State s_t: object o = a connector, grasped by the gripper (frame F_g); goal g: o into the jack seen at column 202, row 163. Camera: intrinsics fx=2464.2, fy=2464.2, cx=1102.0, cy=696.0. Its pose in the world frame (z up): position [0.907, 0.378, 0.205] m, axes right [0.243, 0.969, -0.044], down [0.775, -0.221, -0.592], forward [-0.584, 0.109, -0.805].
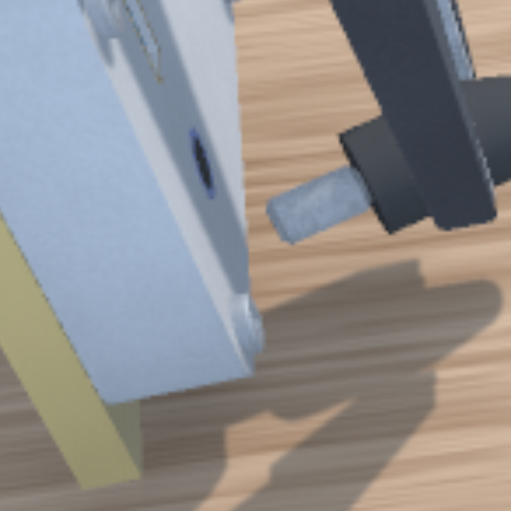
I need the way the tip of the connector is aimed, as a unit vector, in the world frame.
[0.29, -0.96, -0.04]
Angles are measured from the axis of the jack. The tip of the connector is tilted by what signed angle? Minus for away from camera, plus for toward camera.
+12°
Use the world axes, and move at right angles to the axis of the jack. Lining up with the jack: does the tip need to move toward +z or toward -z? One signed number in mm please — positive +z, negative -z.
6.9
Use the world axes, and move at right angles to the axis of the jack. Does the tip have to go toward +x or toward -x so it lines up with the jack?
-x
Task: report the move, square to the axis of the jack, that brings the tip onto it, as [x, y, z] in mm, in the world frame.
[-4.3, 0.0, 6.9]
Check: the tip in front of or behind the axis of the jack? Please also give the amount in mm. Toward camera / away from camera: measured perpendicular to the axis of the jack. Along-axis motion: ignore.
1.0 mm behind
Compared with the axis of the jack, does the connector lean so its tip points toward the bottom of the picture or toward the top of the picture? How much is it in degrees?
12 degrees down
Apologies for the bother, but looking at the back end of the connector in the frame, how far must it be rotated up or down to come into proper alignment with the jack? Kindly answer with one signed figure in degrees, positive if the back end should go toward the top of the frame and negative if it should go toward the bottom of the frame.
-12°
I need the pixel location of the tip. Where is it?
(273, 224)
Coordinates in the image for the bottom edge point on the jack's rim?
(209, 189)
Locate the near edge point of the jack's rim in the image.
(197, 163)
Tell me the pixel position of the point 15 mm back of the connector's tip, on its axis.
(396, 170)
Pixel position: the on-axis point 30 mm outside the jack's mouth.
(471, 110)
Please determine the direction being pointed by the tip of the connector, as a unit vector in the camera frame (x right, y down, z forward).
[-0.85, 0.46, -0.24]
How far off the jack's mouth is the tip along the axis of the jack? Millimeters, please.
5.6 mm
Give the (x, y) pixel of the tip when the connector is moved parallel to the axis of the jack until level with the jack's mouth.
(224, 234)
